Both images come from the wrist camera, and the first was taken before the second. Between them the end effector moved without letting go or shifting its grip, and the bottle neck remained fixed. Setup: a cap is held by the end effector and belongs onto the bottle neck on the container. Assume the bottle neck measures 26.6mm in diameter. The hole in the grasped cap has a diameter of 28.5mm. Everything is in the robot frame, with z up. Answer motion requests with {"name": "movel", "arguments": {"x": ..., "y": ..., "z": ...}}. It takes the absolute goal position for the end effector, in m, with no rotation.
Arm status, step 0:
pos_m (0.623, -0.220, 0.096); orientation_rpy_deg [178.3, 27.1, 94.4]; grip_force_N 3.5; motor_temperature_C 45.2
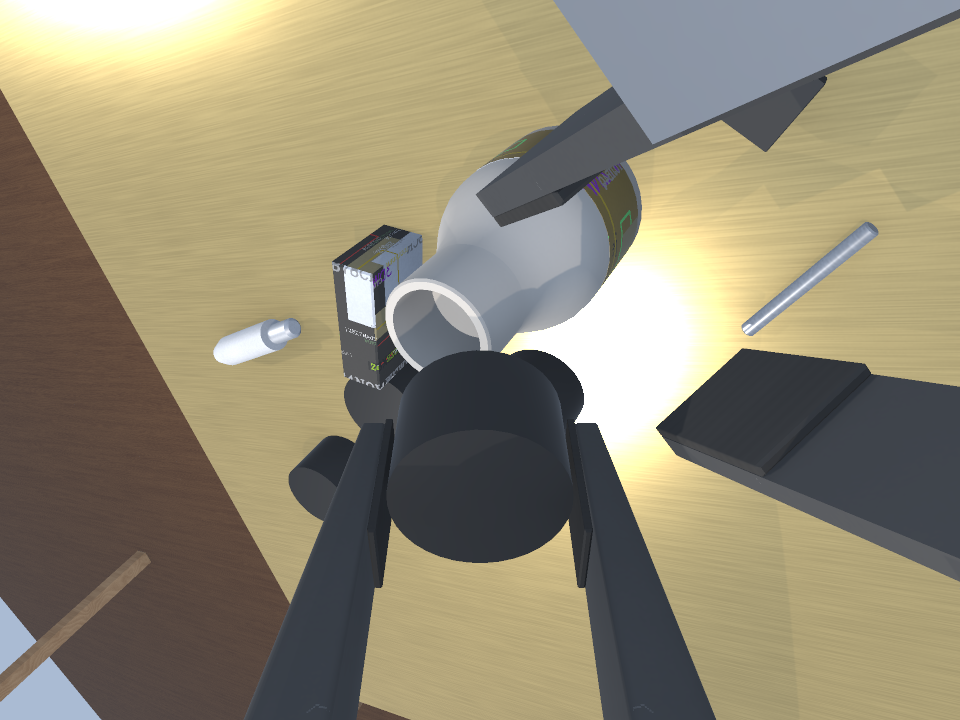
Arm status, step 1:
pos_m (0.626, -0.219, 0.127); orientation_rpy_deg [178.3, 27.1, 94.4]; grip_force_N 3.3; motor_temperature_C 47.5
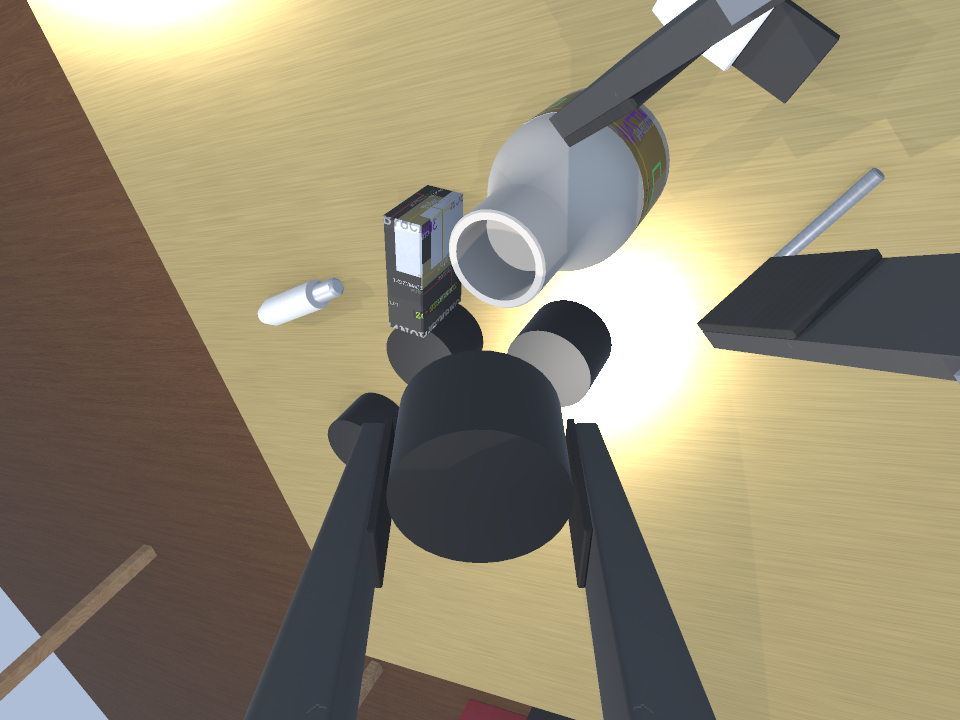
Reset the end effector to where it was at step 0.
{"name": "movel", "arguments": {"x": 0.623, "y": -0.220, "z": 0.096}}
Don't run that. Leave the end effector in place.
{"name": "movel", "arguments": {"x": 0.626, "y": -0.219, "z": 0.127}}
